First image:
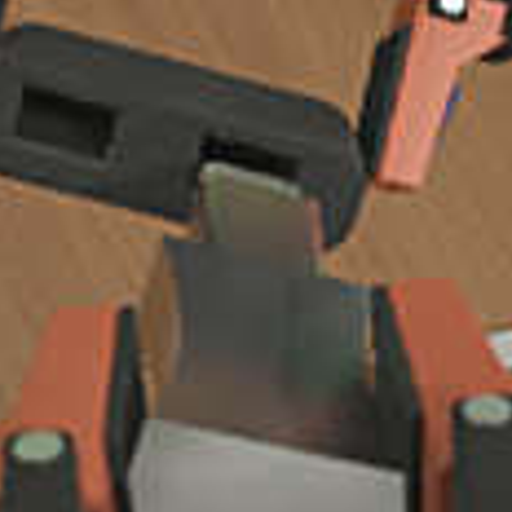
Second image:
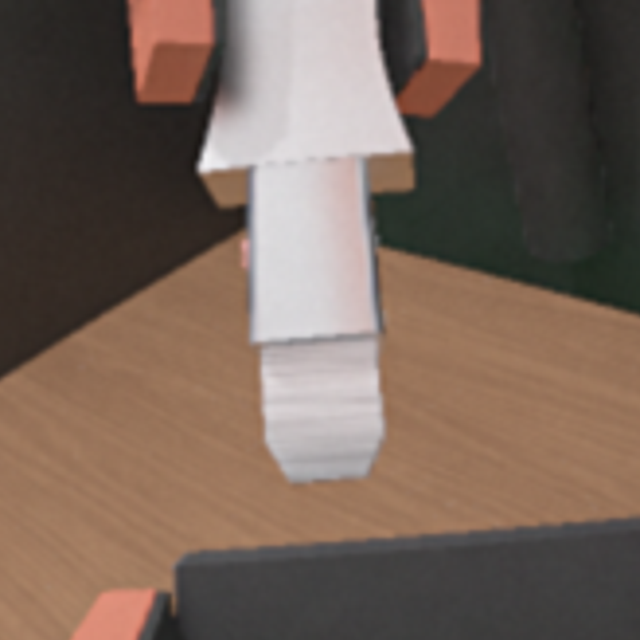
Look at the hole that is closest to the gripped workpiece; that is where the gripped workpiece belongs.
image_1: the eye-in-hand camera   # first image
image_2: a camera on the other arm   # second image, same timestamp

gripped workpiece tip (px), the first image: [244, 186]
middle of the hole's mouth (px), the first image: [242, 173]
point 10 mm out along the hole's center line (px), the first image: [244, 196]
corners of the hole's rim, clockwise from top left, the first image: [203, 135], [298, 161], [281, 211], [187, 186]
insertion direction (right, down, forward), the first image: [-0.02, -0.34, 0.94]
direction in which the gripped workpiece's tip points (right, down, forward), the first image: [-0.02, -0.35, 0.94]
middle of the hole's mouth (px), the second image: [332, 542]
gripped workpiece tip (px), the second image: [329, 480]
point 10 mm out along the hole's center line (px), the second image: [326, 468]
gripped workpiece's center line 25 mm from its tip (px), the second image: [317, 299]
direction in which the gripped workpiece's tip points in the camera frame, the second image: [0.07, 0.99, -0.13]
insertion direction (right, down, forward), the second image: [0.07, 0.99, -0.12]
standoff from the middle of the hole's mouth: 8 mm
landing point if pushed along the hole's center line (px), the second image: [334, 542]
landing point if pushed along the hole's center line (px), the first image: [242, 167]

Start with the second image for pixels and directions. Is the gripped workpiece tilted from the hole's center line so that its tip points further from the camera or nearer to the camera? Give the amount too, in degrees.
0°

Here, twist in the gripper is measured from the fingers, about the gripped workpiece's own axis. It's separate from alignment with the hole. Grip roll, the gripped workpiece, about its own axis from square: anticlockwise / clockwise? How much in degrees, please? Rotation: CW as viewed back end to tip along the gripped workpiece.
clockwise, 21°

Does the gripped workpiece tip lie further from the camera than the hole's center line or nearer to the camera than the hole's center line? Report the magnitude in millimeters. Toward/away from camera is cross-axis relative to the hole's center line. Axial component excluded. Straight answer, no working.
nearer, 1 mm

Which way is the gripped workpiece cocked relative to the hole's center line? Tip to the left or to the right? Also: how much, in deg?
0°
